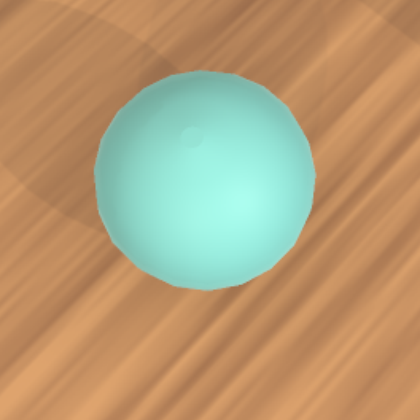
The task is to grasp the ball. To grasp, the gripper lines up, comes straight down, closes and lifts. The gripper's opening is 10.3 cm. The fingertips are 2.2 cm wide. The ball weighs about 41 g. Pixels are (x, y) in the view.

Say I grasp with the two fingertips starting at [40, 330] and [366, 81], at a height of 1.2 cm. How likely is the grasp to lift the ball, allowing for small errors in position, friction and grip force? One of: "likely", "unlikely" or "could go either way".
likely
